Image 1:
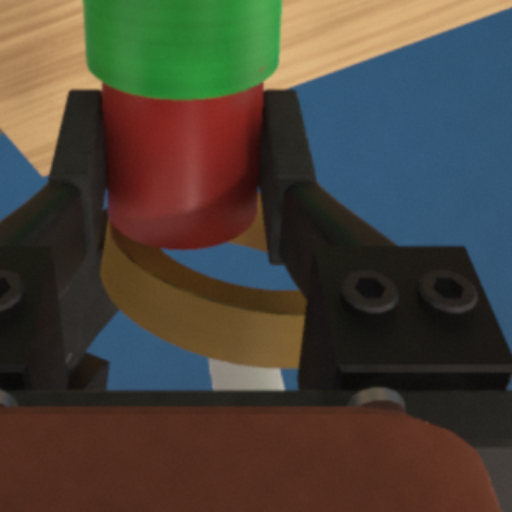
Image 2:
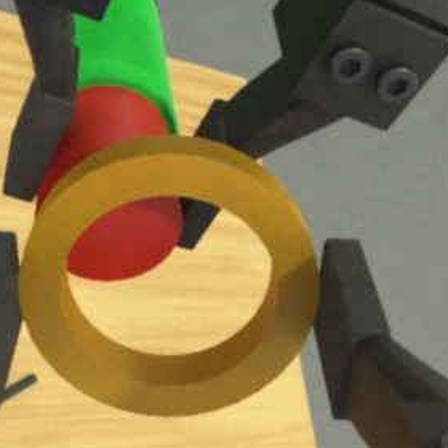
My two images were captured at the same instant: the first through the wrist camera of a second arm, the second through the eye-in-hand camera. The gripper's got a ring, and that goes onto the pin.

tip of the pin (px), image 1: [182, 205]
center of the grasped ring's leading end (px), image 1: [244, 238]
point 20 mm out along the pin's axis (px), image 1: [182, 300]
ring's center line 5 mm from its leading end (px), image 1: [238, 264]
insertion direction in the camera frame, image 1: [0.00, -0.90, -0.43]
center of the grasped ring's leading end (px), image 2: [168, 269]
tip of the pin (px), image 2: [108, 225]
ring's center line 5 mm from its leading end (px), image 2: [168, 284]
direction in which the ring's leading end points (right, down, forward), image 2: [0.02, -0.46, 0.89]
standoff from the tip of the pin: 7 mm
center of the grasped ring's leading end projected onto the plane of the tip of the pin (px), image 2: [165, 243]
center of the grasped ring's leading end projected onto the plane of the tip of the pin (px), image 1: [245, 204]
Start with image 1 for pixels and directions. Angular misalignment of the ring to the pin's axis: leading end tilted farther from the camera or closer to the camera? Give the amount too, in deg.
farther, 10 degrees
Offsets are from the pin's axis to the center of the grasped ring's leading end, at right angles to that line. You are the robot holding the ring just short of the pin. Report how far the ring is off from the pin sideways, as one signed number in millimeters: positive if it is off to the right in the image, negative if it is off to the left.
+11 mm
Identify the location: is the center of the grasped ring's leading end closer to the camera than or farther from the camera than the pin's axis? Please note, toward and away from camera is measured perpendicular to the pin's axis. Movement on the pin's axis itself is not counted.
farther
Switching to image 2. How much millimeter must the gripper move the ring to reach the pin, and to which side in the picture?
9 mm to the left
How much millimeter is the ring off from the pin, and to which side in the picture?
9 mm to the right
